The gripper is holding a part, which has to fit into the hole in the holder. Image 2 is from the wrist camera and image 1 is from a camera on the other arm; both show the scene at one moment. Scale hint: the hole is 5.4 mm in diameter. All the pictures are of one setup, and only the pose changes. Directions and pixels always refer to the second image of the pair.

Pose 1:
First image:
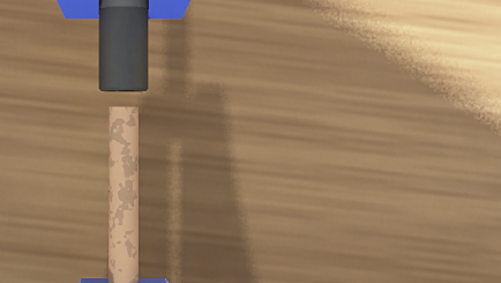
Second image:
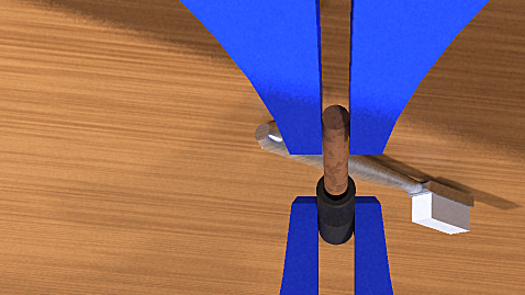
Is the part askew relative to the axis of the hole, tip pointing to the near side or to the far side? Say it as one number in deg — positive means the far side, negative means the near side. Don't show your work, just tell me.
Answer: 0
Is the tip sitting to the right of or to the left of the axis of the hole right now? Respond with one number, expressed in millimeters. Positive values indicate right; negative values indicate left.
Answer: 0
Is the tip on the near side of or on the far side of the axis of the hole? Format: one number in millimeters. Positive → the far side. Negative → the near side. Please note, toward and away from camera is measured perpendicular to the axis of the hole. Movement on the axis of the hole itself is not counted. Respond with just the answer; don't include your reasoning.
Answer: 0
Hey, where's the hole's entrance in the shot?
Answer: (336, 188)
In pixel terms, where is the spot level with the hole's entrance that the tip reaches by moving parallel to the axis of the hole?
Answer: (336, 188)
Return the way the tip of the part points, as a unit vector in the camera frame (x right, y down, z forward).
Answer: [0.00, 0.44, 0.90]
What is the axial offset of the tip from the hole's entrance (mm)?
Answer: 3 mm

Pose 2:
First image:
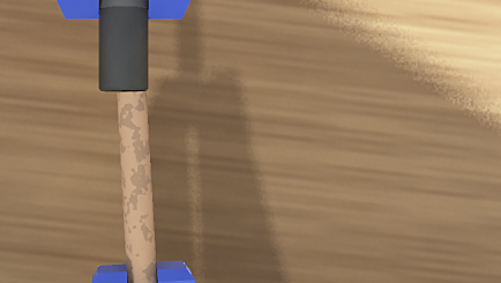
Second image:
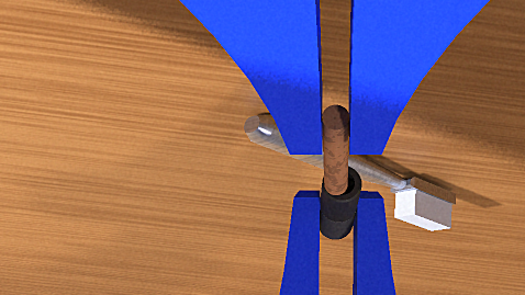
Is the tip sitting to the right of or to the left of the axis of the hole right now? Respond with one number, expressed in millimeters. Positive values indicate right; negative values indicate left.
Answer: -1
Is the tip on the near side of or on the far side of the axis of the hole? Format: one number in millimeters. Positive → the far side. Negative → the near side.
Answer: -1
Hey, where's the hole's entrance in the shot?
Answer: (342, 182)
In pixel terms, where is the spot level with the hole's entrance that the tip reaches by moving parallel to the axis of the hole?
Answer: (335, 184)
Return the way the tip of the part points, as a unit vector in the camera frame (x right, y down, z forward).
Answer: [0.00, 0.44, 0.90]
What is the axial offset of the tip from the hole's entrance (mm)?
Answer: 0 mm

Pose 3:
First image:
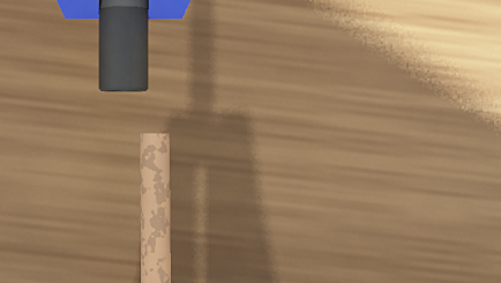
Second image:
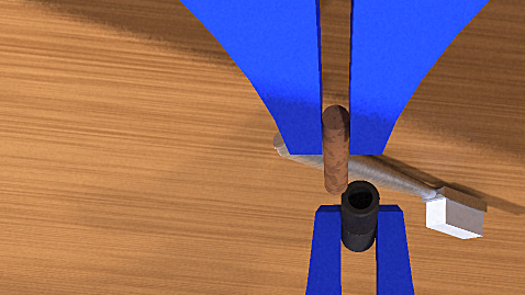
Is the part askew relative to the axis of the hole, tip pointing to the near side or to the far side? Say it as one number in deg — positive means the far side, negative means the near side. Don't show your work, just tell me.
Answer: 0
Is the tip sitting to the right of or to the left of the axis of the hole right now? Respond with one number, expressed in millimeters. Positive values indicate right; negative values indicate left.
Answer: -5
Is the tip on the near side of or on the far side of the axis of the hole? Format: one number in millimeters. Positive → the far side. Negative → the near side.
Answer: 0
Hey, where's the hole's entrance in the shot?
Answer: (360, 197)
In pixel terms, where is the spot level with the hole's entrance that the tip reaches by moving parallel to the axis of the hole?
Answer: (336, 195)
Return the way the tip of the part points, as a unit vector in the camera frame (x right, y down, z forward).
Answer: [0.00, 0.44, 0.90]
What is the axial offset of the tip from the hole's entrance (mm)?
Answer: 7 mm

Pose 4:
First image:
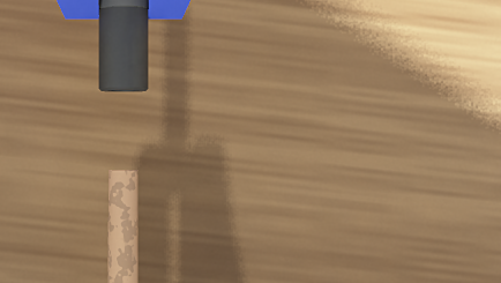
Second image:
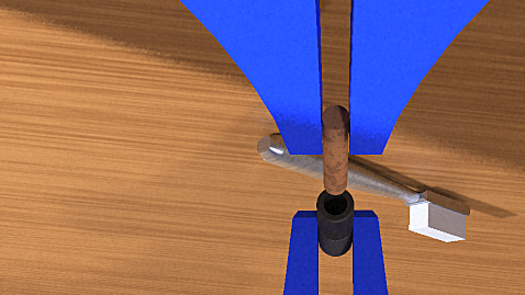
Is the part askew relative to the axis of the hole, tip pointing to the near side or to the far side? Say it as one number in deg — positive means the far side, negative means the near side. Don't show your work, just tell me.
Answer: 0
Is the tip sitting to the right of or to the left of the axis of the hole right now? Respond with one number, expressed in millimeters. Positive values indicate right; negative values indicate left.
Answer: 0
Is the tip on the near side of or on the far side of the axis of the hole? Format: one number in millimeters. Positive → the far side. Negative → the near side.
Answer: 0
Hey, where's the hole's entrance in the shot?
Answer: (335, 203)
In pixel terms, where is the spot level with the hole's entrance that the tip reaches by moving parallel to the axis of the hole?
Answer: (335, 204)
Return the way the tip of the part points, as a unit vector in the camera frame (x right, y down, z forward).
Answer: [0.00, 0.44, 0.90]
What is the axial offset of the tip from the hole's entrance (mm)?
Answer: 13 mm
